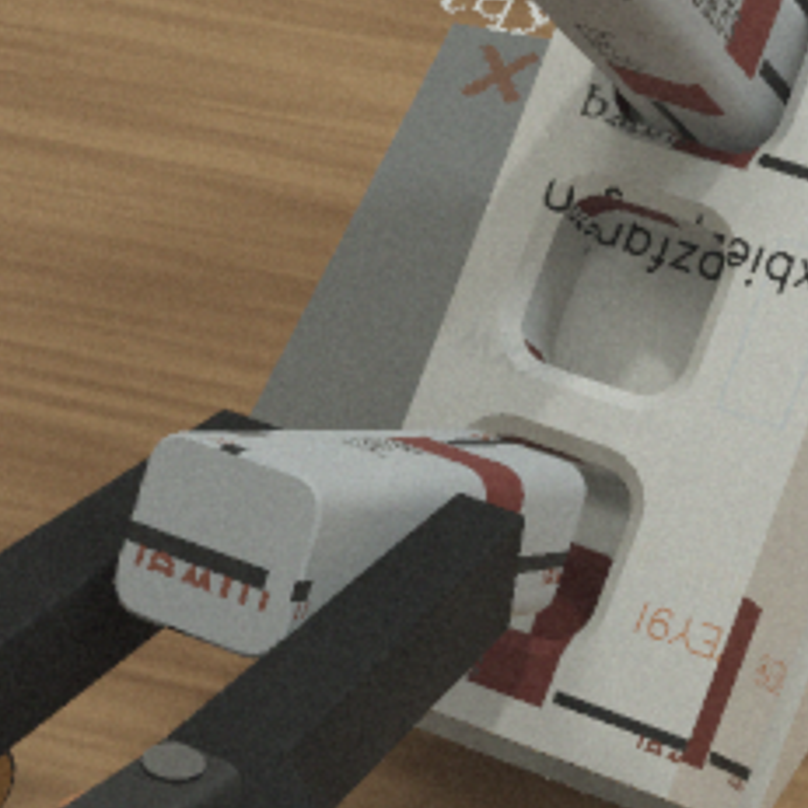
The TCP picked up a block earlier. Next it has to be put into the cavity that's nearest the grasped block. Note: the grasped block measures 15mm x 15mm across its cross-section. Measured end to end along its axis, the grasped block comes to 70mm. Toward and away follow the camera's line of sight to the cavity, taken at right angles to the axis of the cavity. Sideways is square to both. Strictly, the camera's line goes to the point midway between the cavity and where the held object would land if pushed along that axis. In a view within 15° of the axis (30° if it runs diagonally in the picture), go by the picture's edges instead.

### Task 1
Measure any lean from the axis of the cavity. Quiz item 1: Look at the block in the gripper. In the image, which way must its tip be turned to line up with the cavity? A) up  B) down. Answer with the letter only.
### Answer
B
